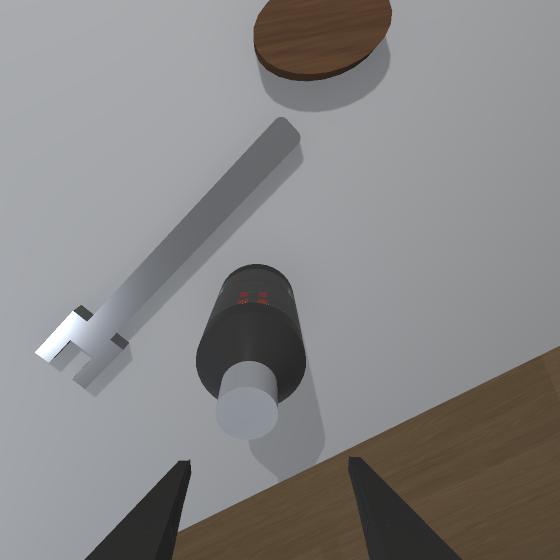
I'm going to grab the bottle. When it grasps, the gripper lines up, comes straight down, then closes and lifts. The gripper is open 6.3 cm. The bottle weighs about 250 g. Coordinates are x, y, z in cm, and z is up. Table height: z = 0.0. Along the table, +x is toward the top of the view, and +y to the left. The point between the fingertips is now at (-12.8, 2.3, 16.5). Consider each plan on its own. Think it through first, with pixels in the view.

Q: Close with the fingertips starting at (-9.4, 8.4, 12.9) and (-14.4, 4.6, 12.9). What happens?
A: Open fingertips: (138, 345) and (224, 433)
Their height above the table: 12.9 cm
Way in: clear.
Between the pads: nothing. They close 0.8 cm to the side of it.
Answer: The fingers miss it, and close on air.

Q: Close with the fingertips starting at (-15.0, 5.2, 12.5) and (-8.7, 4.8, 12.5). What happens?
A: Open fingertips: (215, 437) and (216, 327)
Their height above the table: 12.5 cm
Way in: clear.
The fingers overlap it by 2.1 cm from their tips.
They meet a corner or a slope.
That's too steep for friction to hold.
Answer: It slips out as the fingers close.

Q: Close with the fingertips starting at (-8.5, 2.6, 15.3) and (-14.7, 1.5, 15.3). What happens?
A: Open fingertips: (261, 354) and (289, 476)
Their height above the table: 15.3 cm
Way in: clear.
Between the pads: nothing. They close 0.8 cm short of it.
Answer: The fingers miss it, and close on air.
